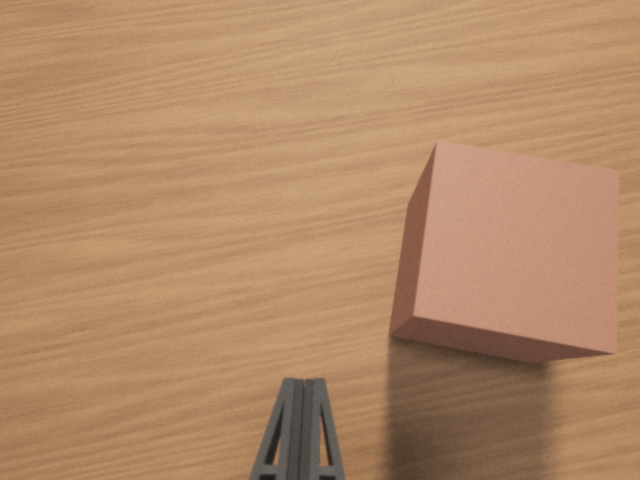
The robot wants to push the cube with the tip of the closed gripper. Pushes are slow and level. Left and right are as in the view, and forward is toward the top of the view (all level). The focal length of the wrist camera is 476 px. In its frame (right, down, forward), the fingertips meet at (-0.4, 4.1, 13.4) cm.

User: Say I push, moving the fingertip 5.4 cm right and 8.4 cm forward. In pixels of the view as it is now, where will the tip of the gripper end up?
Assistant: (469, 119)

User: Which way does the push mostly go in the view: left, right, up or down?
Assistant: up

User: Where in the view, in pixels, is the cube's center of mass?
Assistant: (489, 263)

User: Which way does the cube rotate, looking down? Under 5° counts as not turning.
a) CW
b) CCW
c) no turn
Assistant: a

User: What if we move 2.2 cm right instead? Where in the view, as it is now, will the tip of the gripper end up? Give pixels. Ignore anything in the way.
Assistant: (382, 384)

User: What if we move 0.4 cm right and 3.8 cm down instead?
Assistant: (319, 384)

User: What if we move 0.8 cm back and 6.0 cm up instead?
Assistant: (288, 440)

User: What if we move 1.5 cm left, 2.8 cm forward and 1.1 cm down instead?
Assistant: (260, 293)
